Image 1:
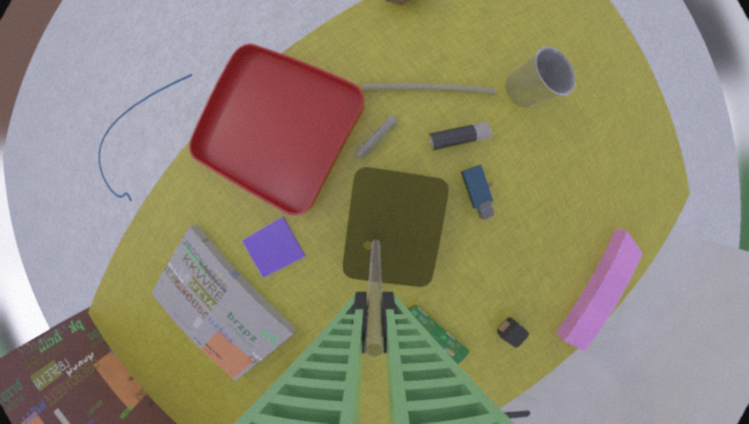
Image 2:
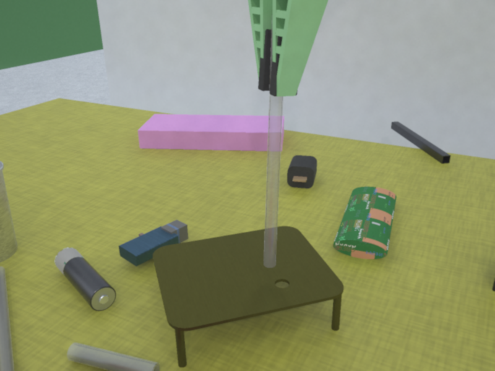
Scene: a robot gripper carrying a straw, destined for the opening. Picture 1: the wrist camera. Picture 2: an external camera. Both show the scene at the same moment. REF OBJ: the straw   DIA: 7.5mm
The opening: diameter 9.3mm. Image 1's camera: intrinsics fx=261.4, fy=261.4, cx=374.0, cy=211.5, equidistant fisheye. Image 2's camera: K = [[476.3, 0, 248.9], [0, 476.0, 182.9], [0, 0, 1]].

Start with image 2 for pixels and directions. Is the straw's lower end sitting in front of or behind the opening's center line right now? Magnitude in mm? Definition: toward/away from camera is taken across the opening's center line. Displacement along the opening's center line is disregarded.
4.0 mm behind
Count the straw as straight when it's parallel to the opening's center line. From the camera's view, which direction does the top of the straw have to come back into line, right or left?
Left
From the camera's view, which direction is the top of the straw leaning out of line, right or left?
Right
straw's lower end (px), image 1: (375, 243)
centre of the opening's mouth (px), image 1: (368, 245)
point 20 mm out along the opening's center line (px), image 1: (367, 251)
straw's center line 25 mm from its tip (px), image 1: (375, 252)
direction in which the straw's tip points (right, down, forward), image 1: [0.01, -0.16, 0.99]
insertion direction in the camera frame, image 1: [0.00, -0.13, 0.99]
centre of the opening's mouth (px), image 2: (282, 283)
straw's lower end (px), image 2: (269, 264)
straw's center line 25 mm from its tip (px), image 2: (271, 229)
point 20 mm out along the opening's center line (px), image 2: (282, 255)
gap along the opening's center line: 11.2 mm
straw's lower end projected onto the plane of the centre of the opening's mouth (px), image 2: (269, 279)
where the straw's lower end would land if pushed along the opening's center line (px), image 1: (375, 240)
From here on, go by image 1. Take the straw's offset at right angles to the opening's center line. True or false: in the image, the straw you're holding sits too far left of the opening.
False
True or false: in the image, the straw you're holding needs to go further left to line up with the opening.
True
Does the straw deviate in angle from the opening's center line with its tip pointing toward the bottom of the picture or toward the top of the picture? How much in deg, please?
2° up
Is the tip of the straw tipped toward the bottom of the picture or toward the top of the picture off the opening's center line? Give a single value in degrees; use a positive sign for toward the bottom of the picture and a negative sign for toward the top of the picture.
-2
